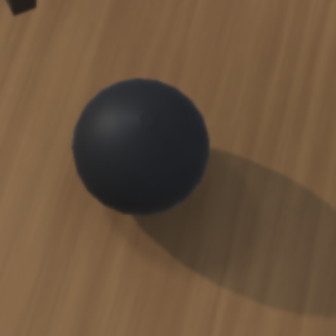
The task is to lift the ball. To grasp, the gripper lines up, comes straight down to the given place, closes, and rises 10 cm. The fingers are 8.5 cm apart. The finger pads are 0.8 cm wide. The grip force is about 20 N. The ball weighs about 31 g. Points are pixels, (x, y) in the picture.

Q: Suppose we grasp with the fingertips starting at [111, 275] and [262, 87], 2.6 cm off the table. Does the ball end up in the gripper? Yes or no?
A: No
